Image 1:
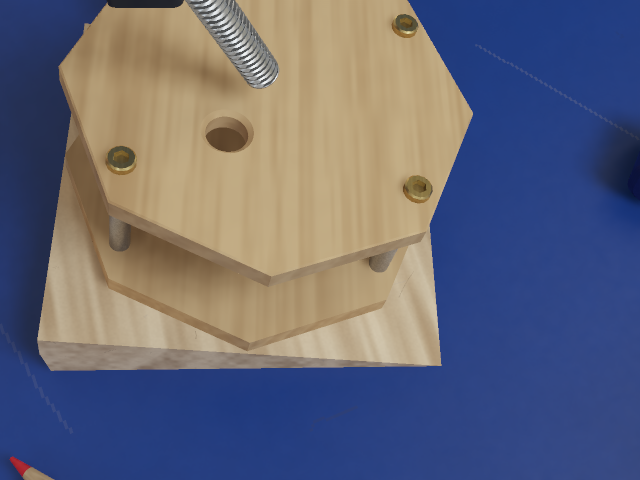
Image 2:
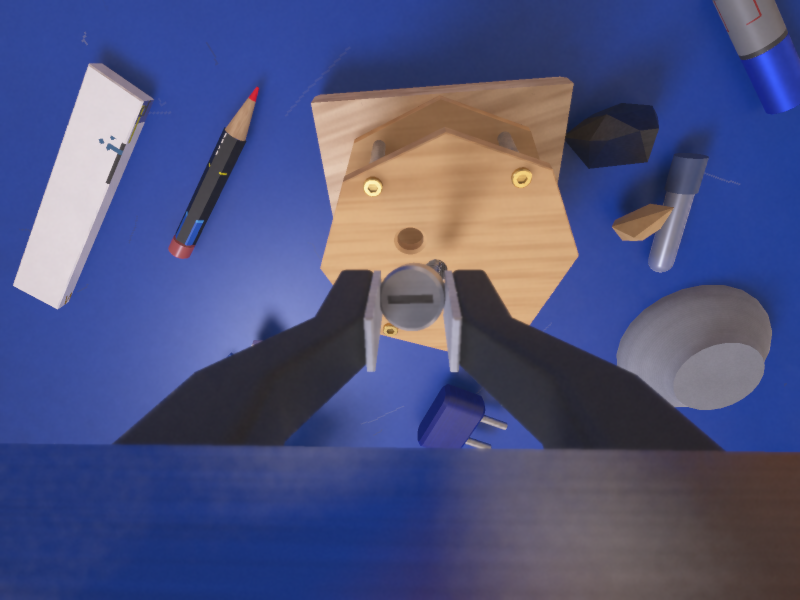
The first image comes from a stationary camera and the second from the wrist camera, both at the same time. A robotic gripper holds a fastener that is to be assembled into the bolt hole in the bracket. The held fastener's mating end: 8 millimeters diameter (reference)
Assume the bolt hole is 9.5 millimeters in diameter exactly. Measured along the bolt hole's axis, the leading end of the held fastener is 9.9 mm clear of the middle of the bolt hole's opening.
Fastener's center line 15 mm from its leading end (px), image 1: (235, 35)
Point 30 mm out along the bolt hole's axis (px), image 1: (244, 38)
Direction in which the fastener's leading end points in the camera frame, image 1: [0.31, 0.35, 0.88]

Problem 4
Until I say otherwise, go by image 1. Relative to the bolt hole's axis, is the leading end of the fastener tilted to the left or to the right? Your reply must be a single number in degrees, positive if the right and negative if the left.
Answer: 28

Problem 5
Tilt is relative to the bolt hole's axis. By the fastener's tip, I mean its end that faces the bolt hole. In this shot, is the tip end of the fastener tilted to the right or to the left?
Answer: It's tilted to the right.
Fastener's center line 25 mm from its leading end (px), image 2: (427, 280)
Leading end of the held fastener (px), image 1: (263, 73)
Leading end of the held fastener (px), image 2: (436, 270)

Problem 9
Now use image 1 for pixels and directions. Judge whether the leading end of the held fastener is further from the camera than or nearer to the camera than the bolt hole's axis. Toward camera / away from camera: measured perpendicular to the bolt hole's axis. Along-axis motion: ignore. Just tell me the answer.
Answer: Further

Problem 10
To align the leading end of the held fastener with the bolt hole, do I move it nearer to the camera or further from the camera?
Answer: Nearer
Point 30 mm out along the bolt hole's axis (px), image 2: (409, 293)
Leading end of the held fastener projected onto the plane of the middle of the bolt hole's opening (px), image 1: (256, 102)
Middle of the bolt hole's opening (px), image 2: (410, 240)

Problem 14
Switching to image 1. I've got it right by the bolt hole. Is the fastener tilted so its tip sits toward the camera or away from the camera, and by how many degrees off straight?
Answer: Tip away from the camera, 13°
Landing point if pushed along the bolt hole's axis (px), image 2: (435, 254)
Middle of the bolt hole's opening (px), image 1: (227, 131)
